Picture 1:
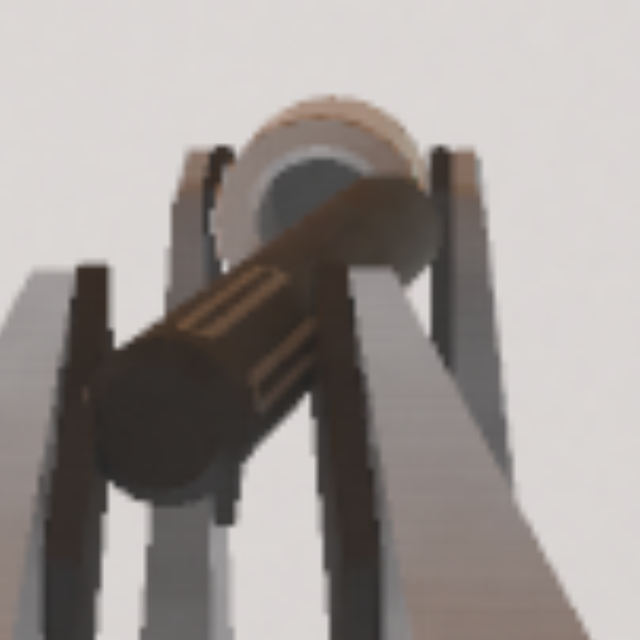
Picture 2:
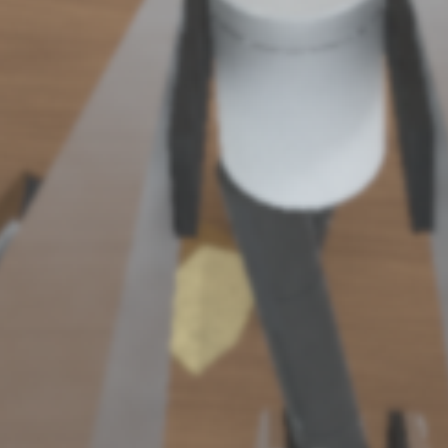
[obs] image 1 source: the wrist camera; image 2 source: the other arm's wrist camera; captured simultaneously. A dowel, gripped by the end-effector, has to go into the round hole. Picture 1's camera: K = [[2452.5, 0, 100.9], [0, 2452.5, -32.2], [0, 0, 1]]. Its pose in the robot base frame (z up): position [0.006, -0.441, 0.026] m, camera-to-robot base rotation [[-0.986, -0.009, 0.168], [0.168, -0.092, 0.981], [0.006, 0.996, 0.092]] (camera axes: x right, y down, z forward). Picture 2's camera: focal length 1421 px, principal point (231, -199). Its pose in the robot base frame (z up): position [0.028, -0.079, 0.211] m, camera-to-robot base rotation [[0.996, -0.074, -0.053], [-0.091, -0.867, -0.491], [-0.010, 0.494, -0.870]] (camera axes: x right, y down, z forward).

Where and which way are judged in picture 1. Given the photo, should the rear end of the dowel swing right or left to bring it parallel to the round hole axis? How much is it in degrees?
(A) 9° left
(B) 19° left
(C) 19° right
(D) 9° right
D

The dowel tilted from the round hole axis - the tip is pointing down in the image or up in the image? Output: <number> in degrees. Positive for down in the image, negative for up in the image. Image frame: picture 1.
-2

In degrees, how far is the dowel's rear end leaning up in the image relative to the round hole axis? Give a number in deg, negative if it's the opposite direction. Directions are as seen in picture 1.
-2
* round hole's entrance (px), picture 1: (320, 224)
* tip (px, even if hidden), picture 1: (387, 226)
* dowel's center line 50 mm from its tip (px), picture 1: (278, 321)
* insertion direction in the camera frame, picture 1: [0.13, -0.01, 0.99]
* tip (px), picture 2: (253, 157)
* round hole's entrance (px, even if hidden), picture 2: (302, 145)
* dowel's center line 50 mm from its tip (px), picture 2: (318, 392)
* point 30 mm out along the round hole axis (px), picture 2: (307, 291)
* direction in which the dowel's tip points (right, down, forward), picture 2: [-0.20, -0.83, -0.52]
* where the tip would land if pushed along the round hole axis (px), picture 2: (252, 146)
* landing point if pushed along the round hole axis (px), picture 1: (388, 224)
